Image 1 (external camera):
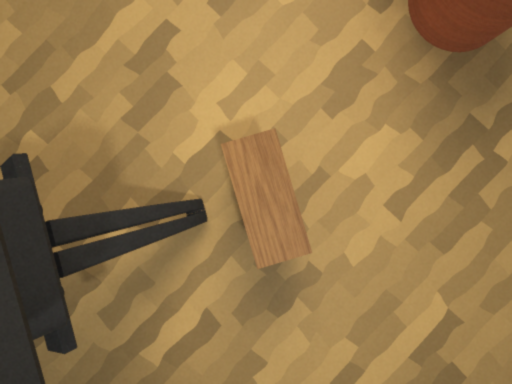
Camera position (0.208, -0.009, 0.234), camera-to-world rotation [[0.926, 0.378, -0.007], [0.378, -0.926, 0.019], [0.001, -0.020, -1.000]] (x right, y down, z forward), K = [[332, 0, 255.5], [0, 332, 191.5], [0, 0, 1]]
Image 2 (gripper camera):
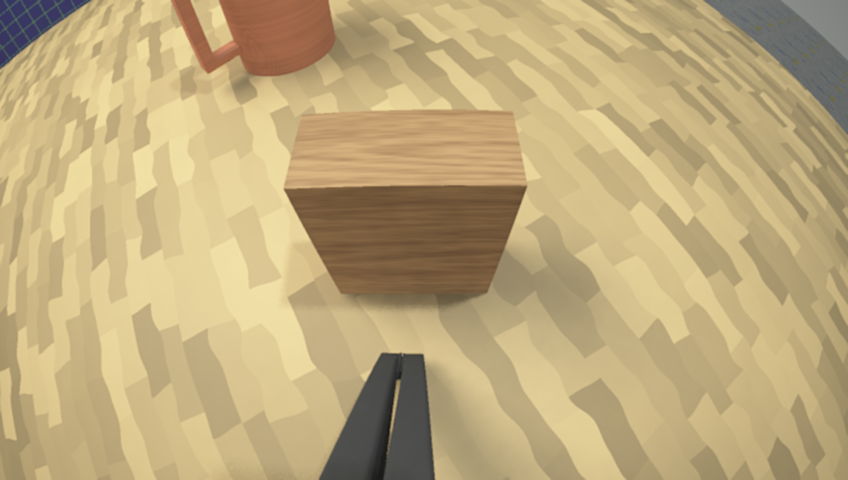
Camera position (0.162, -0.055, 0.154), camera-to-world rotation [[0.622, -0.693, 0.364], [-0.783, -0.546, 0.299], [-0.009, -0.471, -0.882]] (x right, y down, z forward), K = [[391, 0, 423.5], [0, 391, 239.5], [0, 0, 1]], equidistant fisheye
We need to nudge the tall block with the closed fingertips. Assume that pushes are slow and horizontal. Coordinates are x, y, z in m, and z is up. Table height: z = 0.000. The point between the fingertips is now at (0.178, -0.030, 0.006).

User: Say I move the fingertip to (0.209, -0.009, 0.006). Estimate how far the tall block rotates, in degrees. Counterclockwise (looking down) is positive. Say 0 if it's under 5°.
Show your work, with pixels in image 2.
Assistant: The push goes from (402, 357) to (412, 268).
In image 2, it goes mostly up.
The center of mass is at (410, 218). Projected to the push's height, it's at (413, 259).
The push's line passes through the center of mass.
Pushing up, through the center of mass, slides it with almost no turn.
Answer: 0
